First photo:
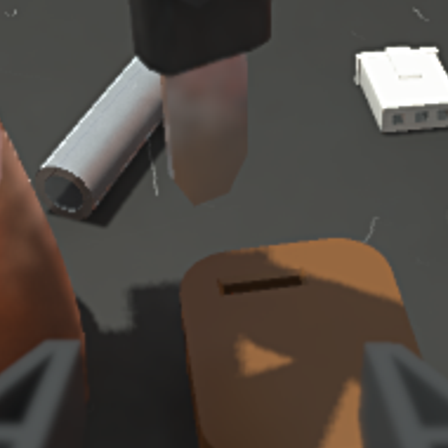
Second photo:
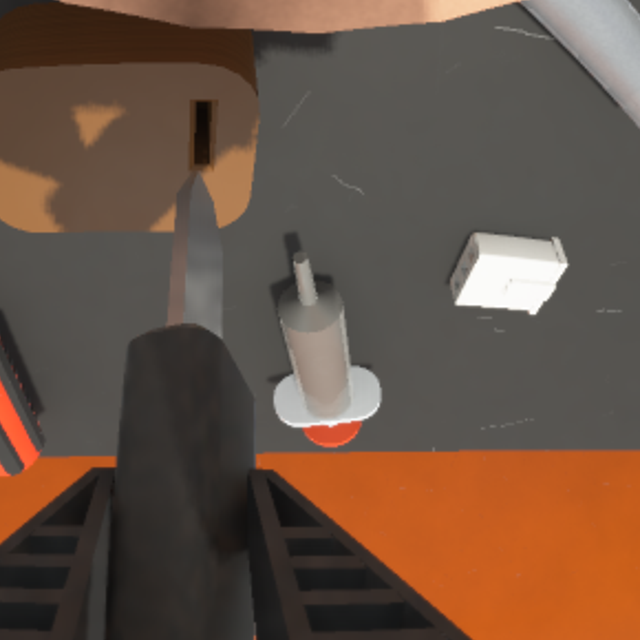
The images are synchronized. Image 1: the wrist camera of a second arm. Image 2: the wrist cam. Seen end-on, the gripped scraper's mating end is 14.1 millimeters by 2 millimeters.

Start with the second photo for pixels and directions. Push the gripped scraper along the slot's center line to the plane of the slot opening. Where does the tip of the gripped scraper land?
(202, 97)
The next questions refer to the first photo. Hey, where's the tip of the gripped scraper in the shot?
(210, 197)
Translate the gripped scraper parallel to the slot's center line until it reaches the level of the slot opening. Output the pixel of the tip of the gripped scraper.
(216, 288)
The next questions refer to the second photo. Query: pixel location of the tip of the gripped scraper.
(203, 186)
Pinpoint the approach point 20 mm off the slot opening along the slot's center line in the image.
(203, 217)
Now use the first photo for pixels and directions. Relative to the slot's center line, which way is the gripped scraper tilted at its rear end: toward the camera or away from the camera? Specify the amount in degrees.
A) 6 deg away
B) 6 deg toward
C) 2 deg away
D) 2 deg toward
D
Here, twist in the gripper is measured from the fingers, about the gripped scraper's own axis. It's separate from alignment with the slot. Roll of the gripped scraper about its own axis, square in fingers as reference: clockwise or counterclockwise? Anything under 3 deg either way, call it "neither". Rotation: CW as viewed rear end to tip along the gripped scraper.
counterclockwise
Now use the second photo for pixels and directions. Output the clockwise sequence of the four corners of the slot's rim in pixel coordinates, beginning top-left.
(195, 103), (212, 104), (209, 168), (193, 167)
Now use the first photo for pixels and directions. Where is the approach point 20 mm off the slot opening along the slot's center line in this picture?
(260, 201)
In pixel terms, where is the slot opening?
(262, 281)
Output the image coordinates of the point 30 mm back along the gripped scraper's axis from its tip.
(203, 54)
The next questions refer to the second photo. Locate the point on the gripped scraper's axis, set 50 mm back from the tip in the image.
(188, 515)
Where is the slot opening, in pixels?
(202, 137)
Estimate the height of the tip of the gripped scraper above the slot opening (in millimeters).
22.4 mm
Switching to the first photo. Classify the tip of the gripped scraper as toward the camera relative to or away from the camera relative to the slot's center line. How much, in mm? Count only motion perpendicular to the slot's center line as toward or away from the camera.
toward, 1.3 mm
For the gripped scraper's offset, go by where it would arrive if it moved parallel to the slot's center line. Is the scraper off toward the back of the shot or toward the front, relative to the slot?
Toward the front
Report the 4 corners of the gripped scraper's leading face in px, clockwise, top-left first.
(191, 202), (225, 189), (228, 193), (194, 206)
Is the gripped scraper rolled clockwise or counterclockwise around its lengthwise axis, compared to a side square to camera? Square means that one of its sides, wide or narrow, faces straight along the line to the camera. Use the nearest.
counterclockwise
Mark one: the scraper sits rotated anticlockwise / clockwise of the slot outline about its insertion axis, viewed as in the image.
anticlockwise
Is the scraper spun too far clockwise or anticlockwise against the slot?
anticlockwise
